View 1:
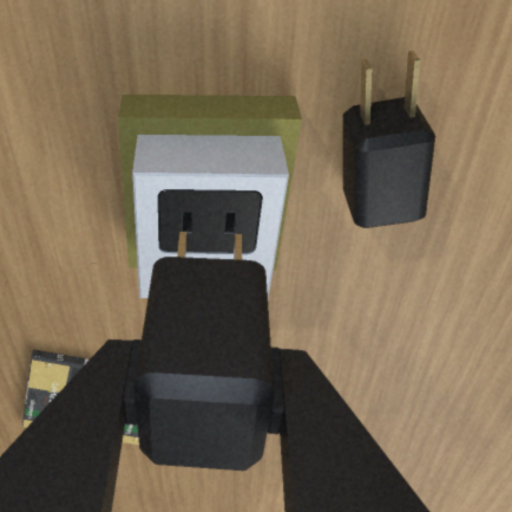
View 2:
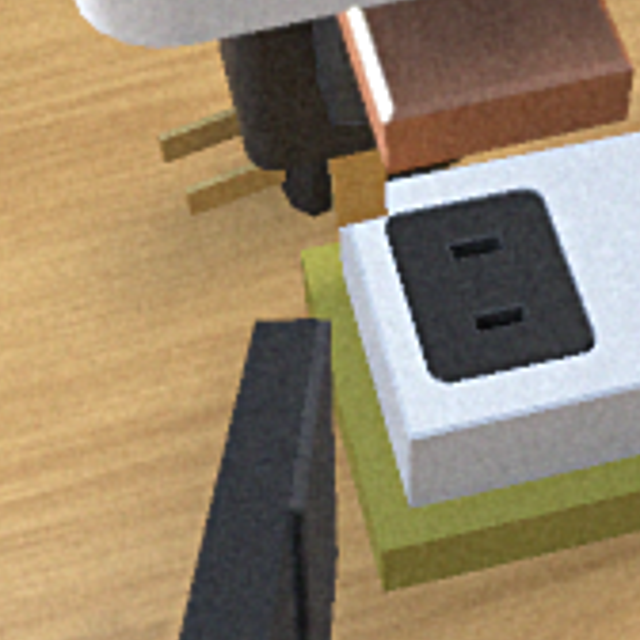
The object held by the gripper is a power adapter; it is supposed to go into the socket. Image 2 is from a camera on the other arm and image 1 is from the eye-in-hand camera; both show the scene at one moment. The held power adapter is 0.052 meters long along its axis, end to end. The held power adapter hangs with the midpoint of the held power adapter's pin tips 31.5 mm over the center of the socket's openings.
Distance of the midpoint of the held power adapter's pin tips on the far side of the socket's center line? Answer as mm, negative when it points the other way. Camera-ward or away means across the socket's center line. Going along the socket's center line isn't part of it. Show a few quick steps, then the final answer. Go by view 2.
View 2: tip at [349, 178], socket at [488, 281]
View 1: tip at [210, 242], socket at [208, 223]
Let g be the gap along the axis, d the offset away from view 2's camera, and s the offset to the right in view 2
s ≈ -18.5 mm
In view 2 it looks 11.8 mm out along the axis: 0.57 g + 0.82 d + 0.06 s = 11.8
In view 1 it looks 0.2 mm across the axis (right is positive): 0.95 d - 0.32 s = 0.2
Solving: g = 31.3 mm, d = -6.0 mm
So: -6.0
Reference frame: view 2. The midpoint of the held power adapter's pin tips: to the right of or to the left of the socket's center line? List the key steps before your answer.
Tip at [349, 178], socket at [488, 281]
Gap along the axis ≈ 31.5 mm
Pushed straight in, it lands at [357, 315]
Its miss has a component of 131.0 px to the left
Scale that way ≈ 7.1 px/mm
Offset = 131.0 / 7.1 = 18.5 mm
So: Left
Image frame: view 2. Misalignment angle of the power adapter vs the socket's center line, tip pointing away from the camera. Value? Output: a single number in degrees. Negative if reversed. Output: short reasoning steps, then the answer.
If it were straight, the power adapter would be seen about 38° from end-on
It's seen about 35° from end-on
Its tail end leans 38 - 35 = 3° nearer to the camera, so its tip points further from the camera
So: 3
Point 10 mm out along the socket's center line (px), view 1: [209, 245]
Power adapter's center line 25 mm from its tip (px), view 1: [206, 320]
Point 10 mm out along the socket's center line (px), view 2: [490, 240]
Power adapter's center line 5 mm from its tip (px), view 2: [347, 155]
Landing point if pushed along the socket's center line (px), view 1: [207, 167]
